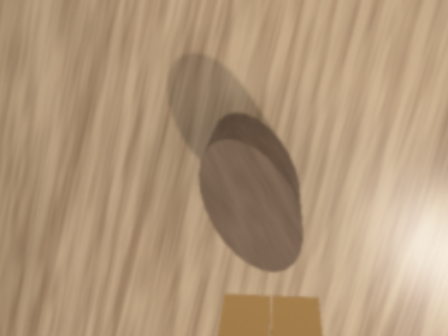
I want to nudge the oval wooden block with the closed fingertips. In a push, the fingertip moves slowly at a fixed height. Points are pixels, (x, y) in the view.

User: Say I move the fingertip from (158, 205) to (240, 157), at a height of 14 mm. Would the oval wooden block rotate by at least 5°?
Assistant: Yes
